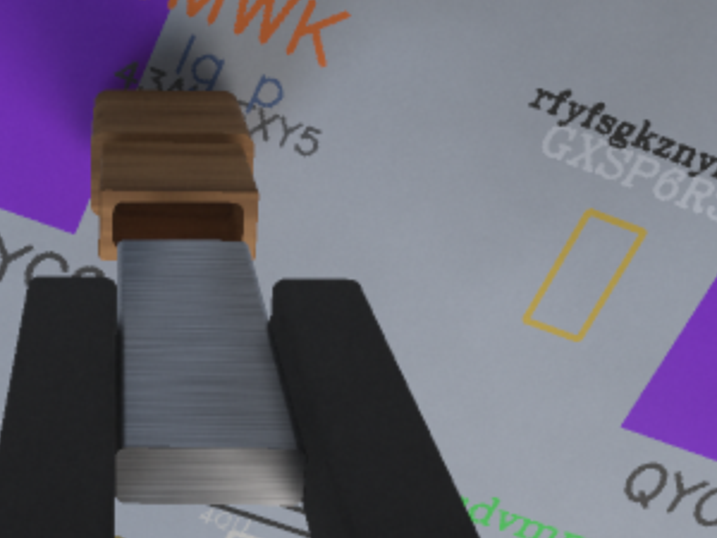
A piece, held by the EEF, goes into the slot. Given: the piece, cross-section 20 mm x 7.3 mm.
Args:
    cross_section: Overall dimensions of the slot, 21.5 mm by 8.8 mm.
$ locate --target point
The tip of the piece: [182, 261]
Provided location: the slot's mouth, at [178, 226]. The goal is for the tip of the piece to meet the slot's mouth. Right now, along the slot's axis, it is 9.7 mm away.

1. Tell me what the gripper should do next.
It's lined up and straight, so slide it straight in.
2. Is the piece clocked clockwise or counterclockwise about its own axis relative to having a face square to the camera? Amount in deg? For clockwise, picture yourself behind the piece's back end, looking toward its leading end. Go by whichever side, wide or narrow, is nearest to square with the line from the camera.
8° clockwise
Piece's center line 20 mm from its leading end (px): [194, 352]
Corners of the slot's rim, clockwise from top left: [112, 201], [244, 202], [242, 251], [112, 249]
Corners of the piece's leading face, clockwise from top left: [117, 239], [249, 240], [246, 283], [116, 282]
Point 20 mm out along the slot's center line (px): [188, 303]
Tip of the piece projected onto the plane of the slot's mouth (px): [178, 227]
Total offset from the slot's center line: 0.2 mm
